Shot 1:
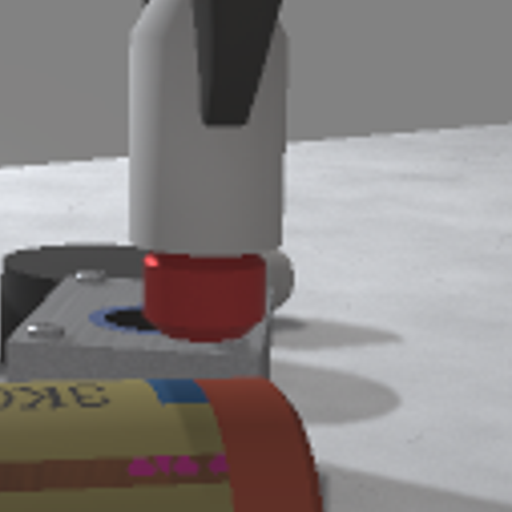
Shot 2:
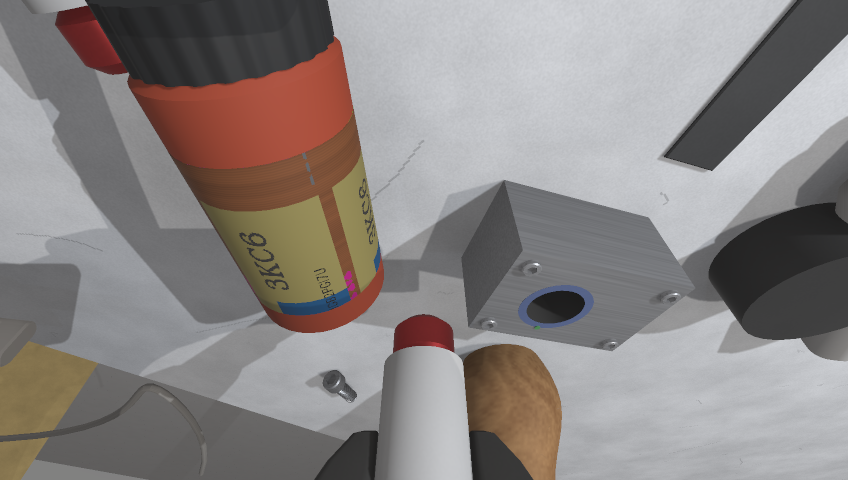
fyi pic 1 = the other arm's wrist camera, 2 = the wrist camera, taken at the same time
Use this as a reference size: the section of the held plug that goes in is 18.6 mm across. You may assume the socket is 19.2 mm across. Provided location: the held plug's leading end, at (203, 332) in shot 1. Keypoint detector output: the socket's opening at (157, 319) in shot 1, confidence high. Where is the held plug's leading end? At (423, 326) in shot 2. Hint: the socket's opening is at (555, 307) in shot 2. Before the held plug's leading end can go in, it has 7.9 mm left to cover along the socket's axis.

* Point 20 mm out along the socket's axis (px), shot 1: (162, 210)
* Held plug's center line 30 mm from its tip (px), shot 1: (207, 135)
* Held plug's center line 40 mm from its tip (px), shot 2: (423, 467)
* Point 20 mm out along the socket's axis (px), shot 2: (572, 363)
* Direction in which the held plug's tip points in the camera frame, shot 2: [0.00, -0.68, 0.73]
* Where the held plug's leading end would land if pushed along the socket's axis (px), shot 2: (423, 305)
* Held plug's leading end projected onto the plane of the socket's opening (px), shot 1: (201, 382)

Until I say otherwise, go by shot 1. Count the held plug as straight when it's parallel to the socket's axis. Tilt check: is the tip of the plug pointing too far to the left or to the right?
right

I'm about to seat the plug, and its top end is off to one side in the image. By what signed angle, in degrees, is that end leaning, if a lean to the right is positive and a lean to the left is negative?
-2°

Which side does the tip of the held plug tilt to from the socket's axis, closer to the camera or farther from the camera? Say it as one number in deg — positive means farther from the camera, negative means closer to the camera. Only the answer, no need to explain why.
0

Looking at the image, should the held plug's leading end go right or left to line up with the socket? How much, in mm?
Left, 8 mm

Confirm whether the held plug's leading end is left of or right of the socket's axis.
Right

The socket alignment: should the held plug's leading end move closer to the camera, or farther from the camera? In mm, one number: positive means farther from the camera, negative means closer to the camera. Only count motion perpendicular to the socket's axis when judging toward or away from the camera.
44

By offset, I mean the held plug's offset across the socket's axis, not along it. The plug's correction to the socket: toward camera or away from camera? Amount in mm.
Away from camera, 44 mm.
